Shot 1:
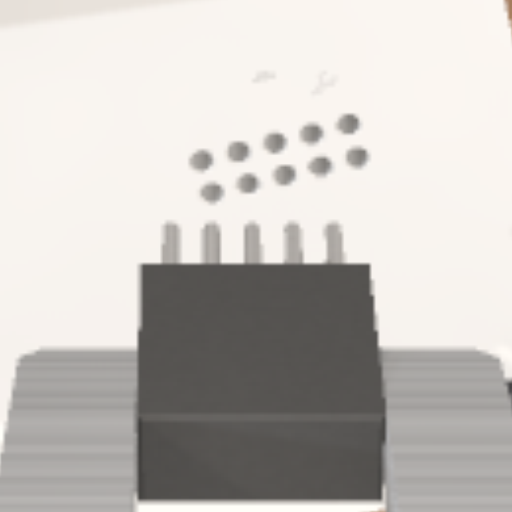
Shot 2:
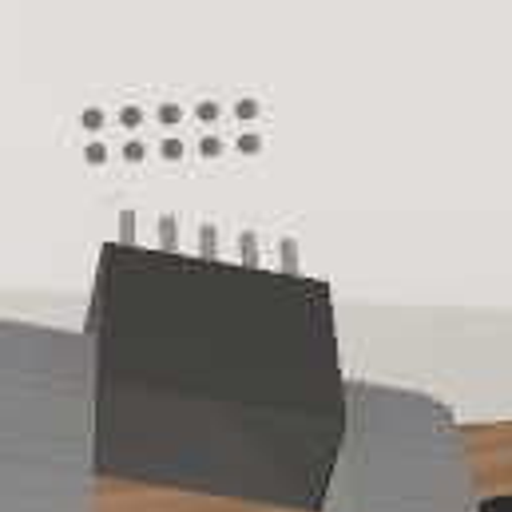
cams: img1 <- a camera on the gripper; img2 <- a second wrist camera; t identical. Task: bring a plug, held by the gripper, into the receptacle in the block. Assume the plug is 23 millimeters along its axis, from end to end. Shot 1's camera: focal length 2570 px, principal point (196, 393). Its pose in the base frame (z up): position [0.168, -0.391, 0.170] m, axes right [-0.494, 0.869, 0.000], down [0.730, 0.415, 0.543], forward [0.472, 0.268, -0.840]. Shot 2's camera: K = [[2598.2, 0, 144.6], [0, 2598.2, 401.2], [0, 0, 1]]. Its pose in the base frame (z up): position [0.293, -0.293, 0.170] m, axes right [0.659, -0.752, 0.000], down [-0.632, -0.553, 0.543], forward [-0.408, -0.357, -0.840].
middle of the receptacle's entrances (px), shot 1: (279, 160)
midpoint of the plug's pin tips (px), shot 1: (251, 246)
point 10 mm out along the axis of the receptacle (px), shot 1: (284, 233)
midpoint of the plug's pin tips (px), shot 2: (203, 248)
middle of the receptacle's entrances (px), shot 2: (171, 132)
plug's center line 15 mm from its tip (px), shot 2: (208, 373)
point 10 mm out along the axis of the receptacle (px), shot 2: (172, 205)
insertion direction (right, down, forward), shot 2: [0.00, -0.54, 0.84]
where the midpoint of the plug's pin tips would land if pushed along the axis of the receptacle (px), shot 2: (199, 149)
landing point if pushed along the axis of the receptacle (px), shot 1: (248, 148)
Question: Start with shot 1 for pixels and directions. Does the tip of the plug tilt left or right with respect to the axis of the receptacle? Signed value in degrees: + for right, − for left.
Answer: 0
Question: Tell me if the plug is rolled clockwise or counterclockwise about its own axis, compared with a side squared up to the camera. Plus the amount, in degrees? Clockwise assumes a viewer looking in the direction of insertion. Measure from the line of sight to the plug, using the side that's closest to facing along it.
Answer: 3° clockwise
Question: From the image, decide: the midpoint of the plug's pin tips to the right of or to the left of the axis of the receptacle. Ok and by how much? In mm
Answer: 2.1 mm left
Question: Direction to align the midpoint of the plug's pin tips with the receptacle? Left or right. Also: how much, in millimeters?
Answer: 2.1 mm right
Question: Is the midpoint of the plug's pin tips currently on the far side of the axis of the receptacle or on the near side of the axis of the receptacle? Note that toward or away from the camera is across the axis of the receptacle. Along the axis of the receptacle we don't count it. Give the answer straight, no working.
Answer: near side
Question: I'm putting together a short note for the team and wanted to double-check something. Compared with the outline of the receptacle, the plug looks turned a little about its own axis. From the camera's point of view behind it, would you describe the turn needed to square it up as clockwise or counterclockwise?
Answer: Counterclockwise
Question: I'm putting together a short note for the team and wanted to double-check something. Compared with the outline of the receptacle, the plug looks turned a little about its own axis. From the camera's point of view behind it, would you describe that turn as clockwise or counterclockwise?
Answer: Clockwise
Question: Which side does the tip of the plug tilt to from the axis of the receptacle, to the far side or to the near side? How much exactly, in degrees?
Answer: 1° to the near side
